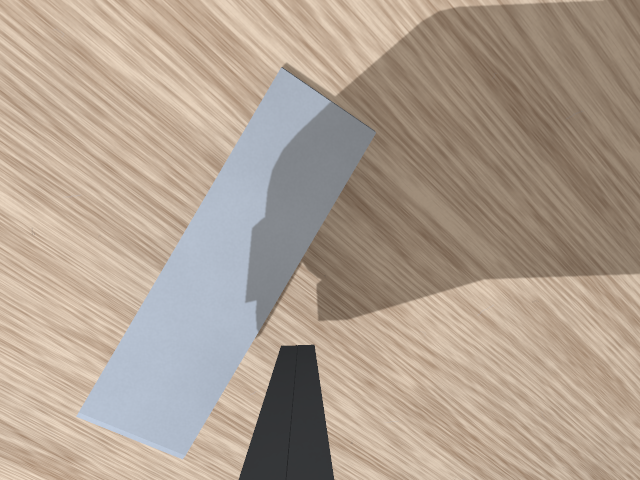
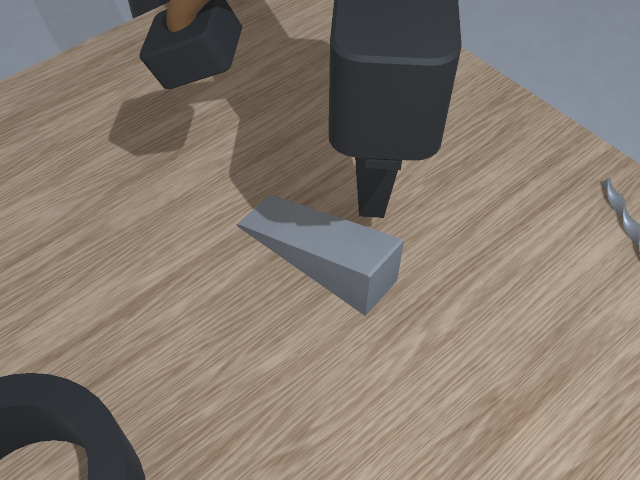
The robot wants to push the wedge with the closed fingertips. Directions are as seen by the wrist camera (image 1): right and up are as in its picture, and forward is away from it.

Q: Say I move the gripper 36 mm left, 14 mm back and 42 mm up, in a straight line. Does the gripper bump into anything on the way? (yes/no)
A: yes
